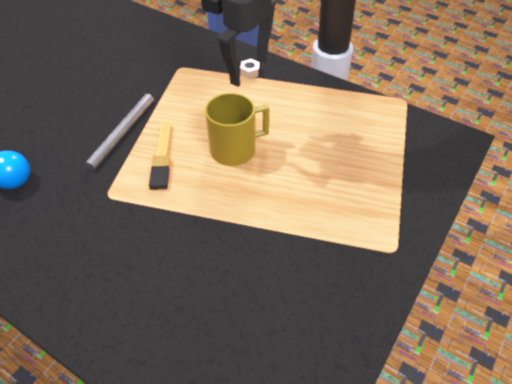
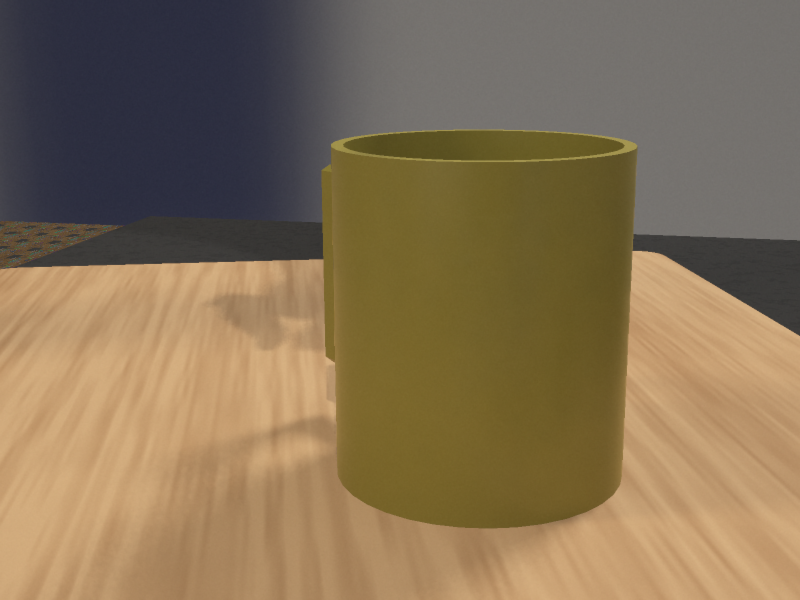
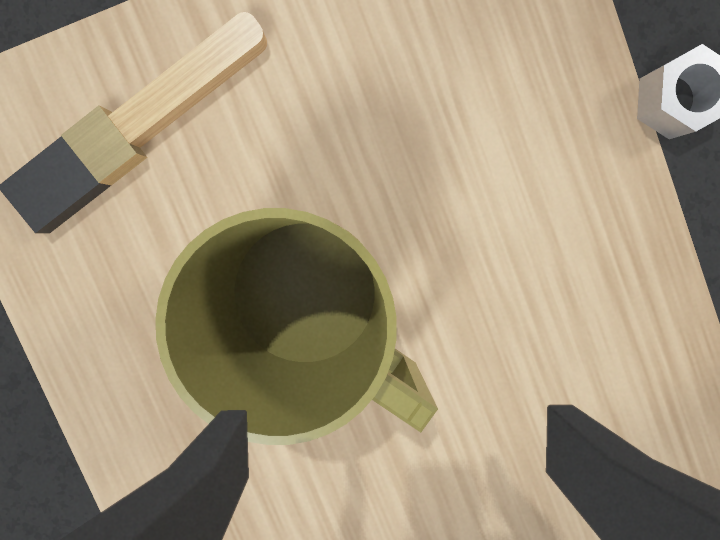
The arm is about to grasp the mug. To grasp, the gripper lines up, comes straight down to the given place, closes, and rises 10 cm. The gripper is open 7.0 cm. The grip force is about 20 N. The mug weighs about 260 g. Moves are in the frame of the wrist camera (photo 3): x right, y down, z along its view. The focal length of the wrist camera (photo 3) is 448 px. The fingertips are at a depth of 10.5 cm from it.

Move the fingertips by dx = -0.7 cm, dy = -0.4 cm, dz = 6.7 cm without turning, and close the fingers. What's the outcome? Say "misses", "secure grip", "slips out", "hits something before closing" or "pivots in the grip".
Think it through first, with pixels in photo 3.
Open fingertips: (272, 366) and (454, 363)
Their height above the table: 9.0 cm
Way in: clear.
The fingers overlap it by 0.9 cm from their tips.
Width at the pads: 1.0 cm
Once gripped, the pads press on it head-on.
Weight: about 260 g
Center of mass: (306, 311), 3.6 cm horizontally from the middle of where it's gripped
The pads can hold that.
Answer: secure grip

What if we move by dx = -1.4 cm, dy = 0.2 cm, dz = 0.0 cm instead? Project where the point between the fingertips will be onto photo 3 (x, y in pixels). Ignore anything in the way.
(336, 452)
